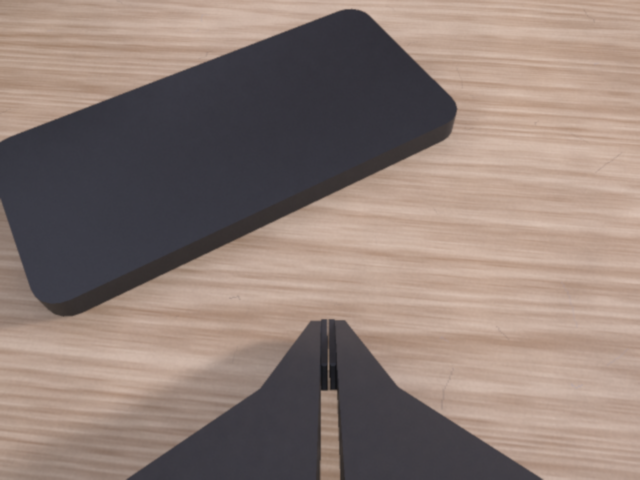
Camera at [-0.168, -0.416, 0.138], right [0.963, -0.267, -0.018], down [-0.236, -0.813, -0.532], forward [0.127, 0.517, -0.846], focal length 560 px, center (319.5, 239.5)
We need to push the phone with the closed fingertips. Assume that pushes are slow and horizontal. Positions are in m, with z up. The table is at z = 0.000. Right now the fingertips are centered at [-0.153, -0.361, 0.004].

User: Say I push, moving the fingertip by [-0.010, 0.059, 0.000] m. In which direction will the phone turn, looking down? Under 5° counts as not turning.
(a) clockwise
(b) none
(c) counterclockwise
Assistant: b
